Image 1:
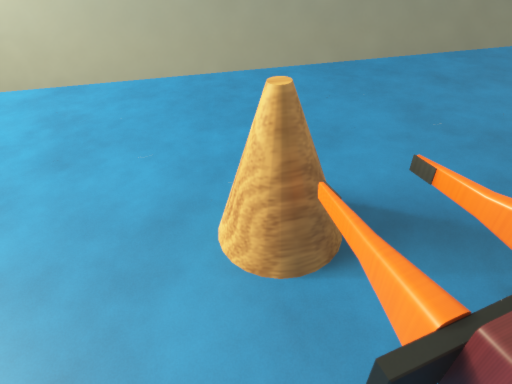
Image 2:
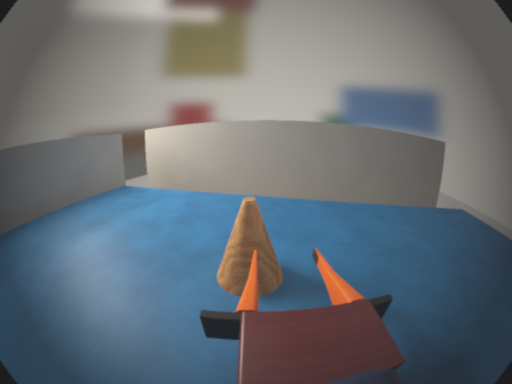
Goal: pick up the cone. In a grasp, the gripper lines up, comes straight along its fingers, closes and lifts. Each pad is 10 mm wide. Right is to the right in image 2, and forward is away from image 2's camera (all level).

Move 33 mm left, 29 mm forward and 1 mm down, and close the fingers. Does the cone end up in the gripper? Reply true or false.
true

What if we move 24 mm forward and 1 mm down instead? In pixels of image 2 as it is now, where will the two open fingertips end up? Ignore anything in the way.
(257, 242) and (306, 241)

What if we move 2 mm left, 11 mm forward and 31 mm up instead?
(255, 219) and (311, 218)

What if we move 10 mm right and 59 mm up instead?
(270, 192) and (330, 193)

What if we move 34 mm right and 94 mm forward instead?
(281, 215) and (317, 215)

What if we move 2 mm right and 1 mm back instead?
(260, 254) and (315, 252)

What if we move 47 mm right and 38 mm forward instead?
(299, 234) and (341, 232)

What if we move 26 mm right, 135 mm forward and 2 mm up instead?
(273, 204) and (305, 204)
